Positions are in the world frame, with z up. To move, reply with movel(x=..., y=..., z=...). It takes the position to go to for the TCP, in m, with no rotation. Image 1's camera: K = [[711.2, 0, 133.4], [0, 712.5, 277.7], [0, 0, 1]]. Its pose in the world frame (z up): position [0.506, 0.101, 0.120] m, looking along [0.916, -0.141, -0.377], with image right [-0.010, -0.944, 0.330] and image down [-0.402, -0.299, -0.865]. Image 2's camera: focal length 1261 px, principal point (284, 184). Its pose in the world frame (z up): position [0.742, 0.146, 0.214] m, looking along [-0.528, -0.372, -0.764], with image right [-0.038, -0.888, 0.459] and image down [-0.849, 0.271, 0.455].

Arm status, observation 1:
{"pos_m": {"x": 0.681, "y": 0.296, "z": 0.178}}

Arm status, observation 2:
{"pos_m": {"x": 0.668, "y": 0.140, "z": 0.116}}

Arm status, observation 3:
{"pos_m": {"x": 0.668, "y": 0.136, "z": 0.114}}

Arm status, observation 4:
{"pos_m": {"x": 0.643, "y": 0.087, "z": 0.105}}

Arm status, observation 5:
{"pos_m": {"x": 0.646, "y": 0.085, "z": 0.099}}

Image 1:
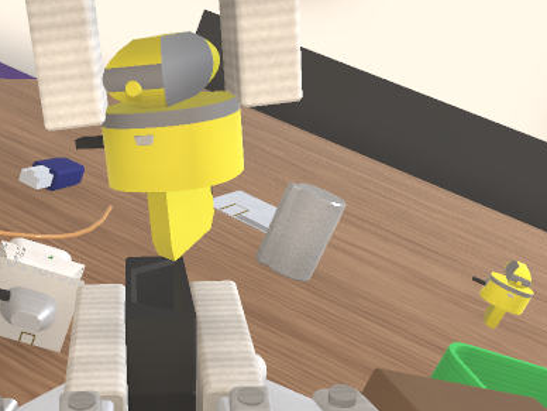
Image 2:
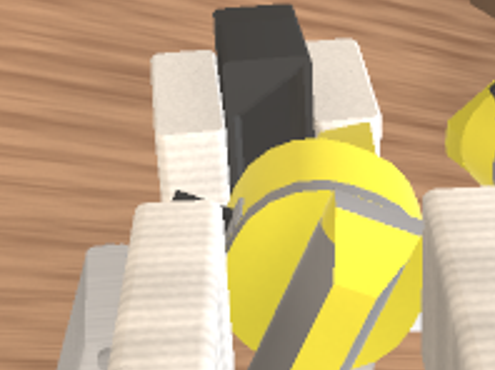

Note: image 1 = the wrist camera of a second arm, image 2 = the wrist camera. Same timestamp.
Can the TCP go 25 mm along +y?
movel(x=0.646, y=0.110, z=0.099)
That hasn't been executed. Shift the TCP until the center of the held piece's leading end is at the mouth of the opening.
movel(x=0.643, y=0.088, z=0.090)
